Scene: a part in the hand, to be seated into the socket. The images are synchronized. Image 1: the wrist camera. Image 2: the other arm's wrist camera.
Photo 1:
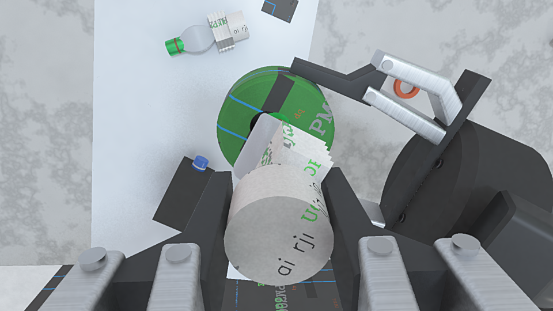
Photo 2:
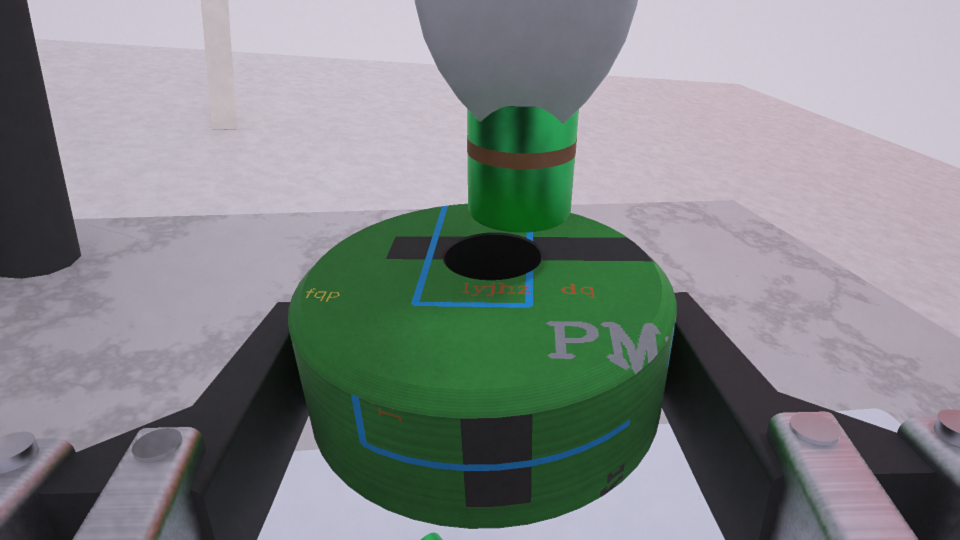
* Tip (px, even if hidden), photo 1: x=274, y=128
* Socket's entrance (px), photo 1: x=266, y=127
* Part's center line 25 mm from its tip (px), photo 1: x=275, y=150
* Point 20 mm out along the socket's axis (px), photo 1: x=266, y=144
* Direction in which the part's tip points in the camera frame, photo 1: [-0.02, -0.41, 0.91]
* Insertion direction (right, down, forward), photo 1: [-0.02, -0.44, 0.90]
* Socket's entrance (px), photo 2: x=492, y=254
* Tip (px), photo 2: x=519, y=211
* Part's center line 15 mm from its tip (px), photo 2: x=522, y=108
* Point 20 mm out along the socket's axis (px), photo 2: x=489, y=128
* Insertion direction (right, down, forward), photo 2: [0.03, 0.87, 0.50]
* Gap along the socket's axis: 8.3 mm
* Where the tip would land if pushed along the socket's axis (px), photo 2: x=519, y=261
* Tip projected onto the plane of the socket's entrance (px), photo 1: x=274, y=121
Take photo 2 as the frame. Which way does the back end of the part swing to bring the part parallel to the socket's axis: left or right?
Left
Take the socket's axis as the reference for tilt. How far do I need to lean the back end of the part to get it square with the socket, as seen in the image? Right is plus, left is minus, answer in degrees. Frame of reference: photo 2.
-2°
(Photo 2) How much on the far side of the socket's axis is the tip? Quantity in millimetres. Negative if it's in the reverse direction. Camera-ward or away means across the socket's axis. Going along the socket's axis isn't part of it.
-2.3
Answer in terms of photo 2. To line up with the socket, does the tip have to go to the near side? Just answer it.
No
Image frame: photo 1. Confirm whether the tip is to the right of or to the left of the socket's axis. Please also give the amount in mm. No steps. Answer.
3.8 mm right
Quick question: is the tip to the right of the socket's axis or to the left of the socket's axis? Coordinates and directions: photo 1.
Right
